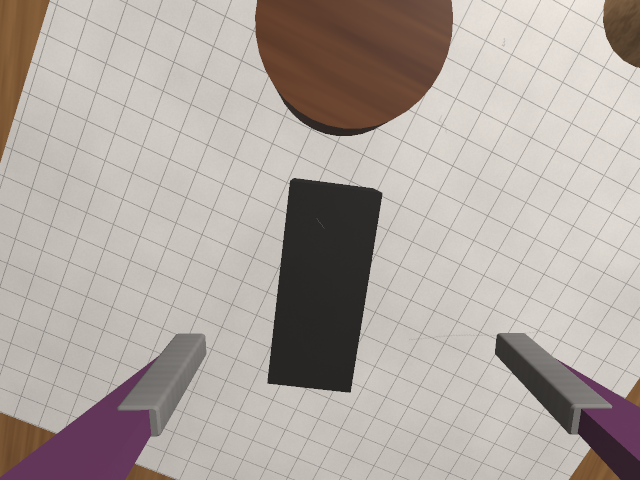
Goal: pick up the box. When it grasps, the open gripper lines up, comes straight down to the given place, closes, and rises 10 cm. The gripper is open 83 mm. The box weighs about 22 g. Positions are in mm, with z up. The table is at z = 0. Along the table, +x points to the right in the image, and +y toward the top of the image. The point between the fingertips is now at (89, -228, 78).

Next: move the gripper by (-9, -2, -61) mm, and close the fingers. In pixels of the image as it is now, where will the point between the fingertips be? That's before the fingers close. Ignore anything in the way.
(318, 284)

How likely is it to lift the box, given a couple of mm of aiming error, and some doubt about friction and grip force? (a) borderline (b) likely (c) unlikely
b

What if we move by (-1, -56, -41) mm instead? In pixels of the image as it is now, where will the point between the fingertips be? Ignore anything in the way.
(338, 420)

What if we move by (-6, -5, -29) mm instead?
(327, 319)

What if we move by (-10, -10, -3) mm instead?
(315, 369)
